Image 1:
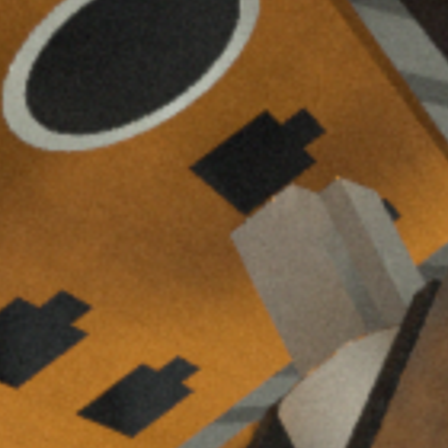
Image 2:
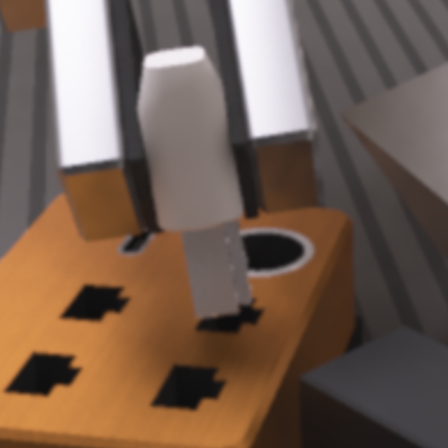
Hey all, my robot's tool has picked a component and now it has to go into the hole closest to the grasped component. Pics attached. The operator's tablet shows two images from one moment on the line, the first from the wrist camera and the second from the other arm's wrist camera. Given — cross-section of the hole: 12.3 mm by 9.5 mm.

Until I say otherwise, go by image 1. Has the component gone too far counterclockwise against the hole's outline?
Yes

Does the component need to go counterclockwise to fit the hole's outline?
No

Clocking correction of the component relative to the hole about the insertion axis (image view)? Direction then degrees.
CW 17.5 deg

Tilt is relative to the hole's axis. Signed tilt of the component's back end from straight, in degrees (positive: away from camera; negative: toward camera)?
-6.4°

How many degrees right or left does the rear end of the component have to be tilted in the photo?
8.9° right.

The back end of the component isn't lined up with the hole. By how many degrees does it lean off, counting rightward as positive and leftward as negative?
-8.9°

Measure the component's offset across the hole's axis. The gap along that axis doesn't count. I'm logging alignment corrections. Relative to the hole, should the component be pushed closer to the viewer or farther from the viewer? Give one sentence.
It should be pushed closer to the viewer.

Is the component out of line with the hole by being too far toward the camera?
No
